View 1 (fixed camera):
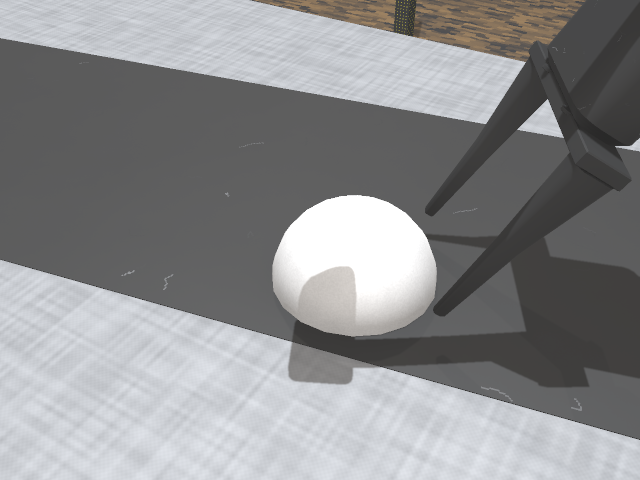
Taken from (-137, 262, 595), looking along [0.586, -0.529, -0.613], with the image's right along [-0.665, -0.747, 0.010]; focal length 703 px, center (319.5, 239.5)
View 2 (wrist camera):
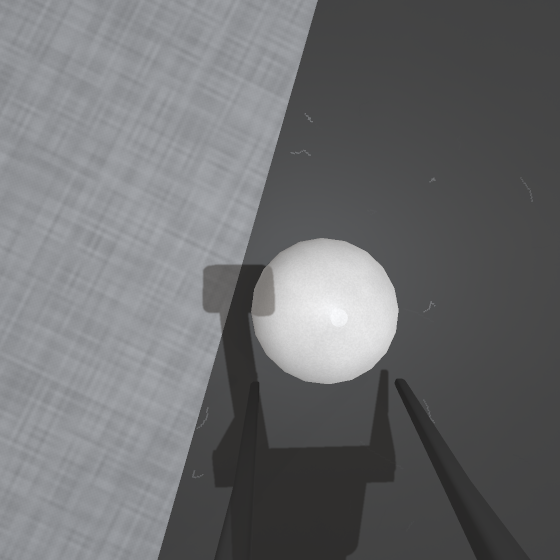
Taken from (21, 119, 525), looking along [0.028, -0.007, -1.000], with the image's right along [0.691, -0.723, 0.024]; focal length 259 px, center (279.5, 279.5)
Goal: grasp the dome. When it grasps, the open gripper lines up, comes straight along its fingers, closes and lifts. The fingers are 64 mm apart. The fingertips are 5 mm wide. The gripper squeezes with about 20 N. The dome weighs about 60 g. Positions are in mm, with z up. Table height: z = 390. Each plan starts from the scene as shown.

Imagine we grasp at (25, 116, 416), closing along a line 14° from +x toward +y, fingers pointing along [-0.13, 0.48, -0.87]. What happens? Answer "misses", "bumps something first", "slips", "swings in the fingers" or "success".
slips

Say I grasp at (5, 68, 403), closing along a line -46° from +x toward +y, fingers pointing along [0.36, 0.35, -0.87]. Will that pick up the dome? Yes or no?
No
